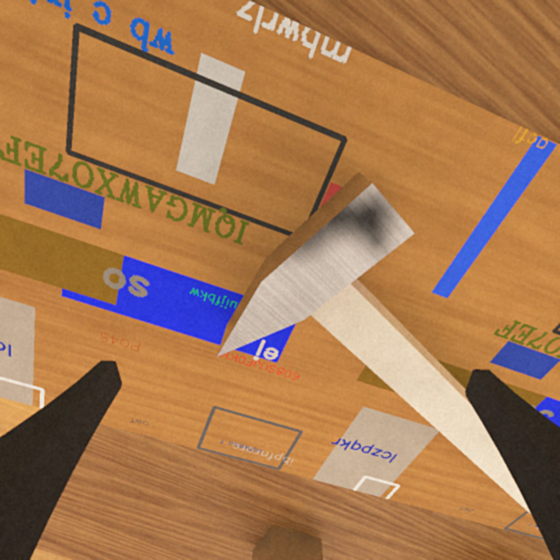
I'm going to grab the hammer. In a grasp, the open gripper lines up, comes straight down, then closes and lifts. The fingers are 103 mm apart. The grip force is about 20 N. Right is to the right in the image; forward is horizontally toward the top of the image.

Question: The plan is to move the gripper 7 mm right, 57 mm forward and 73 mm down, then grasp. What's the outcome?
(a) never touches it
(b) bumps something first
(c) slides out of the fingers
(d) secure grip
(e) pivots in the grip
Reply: a

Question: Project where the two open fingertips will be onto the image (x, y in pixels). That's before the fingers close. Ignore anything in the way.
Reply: (187, 146) and (435, 148)
